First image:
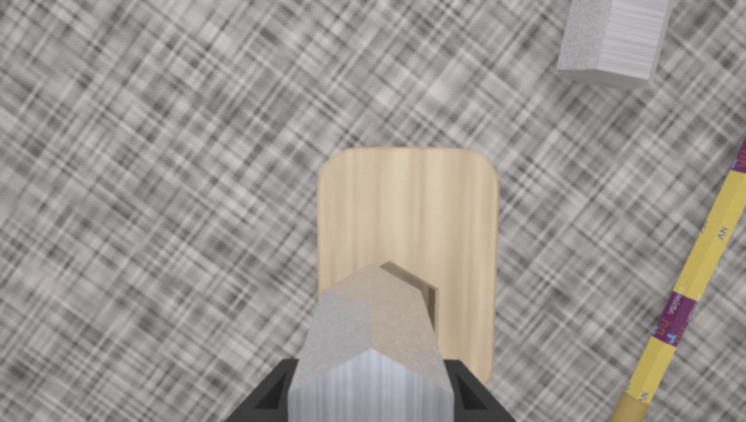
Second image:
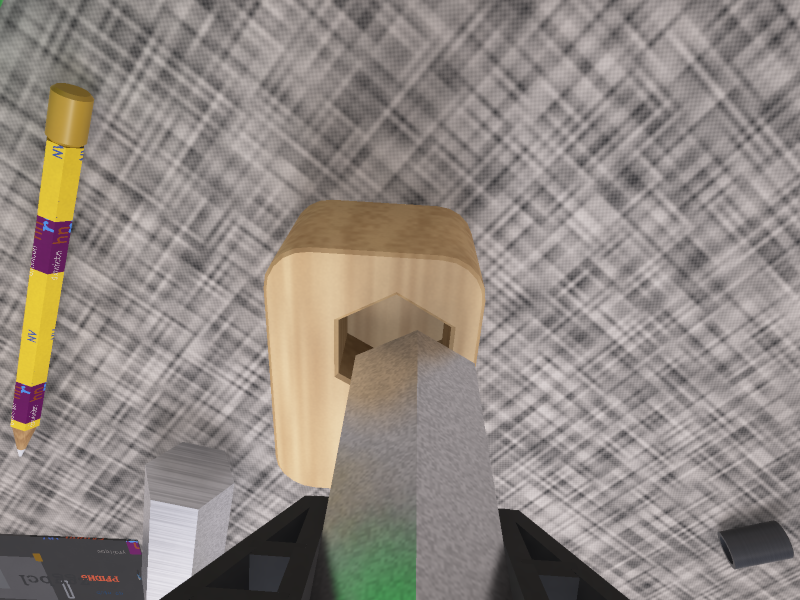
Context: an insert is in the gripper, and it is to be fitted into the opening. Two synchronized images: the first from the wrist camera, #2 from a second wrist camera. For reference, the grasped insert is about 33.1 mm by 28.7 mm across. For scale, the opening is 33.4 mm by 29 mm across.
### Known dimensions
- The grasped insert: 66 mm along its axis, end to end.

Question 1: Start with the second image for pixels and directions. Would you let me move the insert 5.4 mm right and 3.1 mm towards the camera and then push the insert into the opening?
Not yet. That move goes the wrong way. Shift the insert 5.4 mm left and 3.1 mm towards the camera. Then slide it straight in.
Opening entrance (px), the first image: (388,316)
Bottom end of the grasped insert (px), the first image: (371,318)
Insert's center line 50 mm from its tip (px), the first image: (370,396)
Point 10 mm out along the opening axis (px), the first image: (389,327)
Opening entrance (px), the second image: (393,352)
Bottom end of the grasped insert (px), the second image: (412,387)
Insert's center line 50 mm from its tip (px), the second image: (409,571)
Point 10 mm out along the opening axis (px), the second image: (391,375)
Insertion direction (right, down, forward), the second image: [0.04, -0.47, 0.88]
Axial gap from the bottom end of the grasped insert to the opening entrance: 10.3 mm
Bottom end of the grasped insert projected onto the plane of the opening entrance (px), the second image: (413,363)
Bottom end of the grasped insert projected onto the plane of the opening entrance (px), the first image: (371,307)
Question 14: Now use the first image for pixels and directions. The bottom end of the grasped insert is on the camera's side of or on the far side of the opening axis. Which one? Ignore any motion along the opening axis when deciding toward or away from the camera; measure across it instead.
Camera's side
